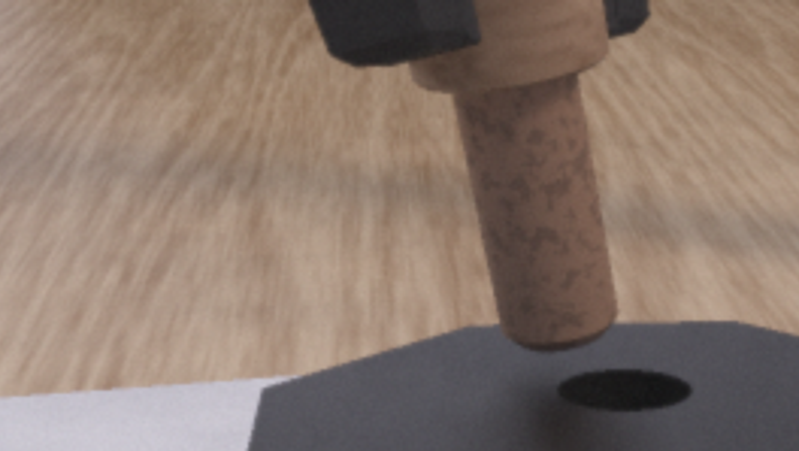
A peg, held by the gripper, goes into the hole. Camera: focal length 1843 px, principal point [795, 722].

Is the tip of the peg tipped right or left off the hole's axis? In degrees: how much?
Right, 9°
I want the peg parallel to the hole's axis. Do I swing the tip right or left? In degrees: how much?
Left, 9°
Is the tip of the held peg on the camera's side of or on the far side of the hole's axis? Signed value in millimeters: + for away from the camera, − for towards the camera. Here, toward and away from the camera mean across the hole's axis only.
10.1
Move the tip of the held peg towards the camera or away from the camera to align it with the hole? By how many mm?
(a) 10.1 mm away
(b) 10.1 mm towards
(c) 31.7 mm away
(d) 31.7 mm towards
b
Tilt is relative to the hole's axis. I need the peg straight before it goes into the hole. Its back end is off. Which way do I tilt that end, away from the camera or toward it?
Away from the camera.
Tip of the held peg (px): [562, 335]
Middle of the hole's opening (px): [624, 389]
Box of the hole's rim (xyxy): [557, 369, 691, 411]
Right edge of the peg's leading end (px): [605, 329]
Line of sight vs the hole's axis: 72°
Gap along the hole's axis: 3.1 mm
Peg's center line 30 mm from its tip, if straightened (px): [555, 58]
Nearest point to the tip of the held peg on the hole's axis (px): [624, 362]
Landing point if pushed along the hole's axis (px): [563, 362]
